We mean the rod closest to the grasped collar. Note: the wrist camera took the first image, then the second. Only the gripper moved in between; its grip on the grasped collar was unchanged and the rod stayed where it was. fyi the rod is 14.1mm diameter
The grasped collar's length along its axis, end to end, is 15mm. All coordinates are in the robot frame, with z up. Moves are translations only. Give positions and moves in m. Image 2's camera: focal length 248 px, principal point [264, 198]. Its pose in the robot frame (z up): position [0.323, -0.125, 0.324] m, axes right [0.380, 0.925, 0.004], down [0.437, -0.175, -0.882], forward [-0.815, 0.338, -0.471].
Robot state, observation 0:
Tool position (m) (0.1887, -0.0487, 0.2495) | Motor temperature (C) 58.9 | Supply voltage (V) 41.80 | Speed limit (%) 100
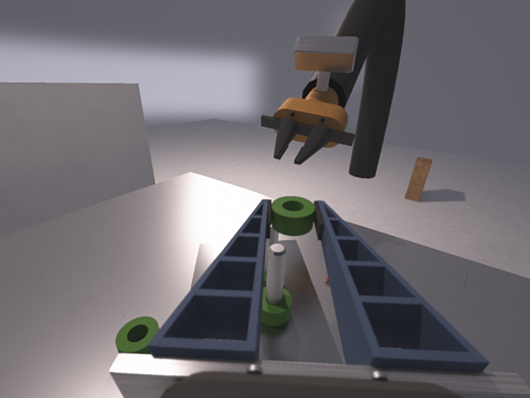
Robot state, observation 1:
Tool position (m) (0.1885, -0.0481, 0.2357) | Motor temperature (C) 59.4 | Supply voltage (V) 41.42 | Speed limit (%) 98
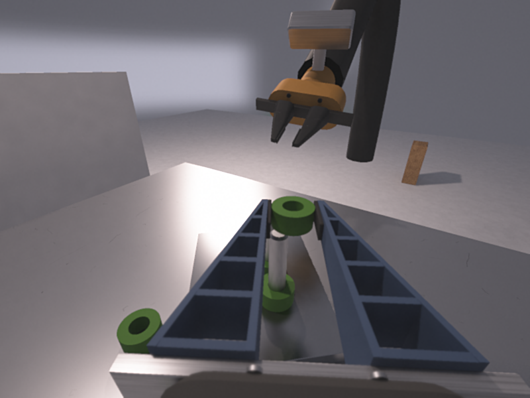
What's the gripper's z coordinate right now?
0.2357 m
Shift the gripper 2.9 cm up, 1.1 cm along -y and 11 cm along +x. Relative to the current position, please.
(0.1100, -0.0110, 0.0290)
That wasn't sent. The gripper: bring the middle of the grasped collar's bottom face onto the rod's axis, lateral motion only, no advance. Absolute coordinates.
(0.1849, -0.0563, 0.2357)
